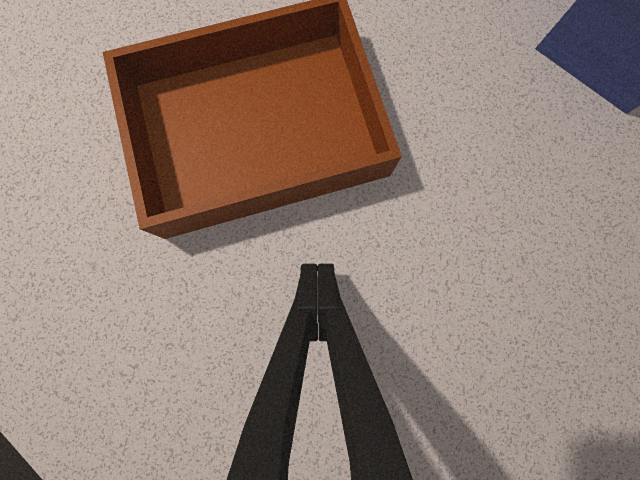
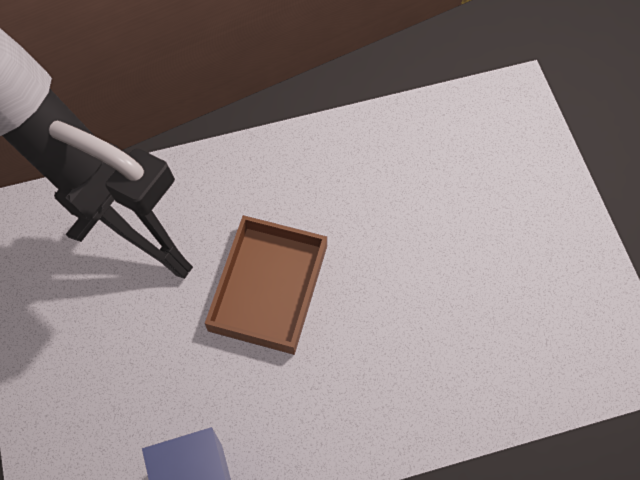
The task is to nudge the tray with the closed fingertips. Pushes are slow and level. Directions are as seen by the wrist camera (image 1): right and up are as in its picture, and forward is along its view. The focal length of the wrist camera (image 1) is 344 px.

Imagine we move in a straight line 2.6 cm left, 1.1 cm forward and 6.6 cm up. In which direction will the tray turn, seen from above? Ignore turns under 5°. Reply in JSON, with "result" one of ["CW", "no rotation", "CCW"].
{"result": "no rotation"}
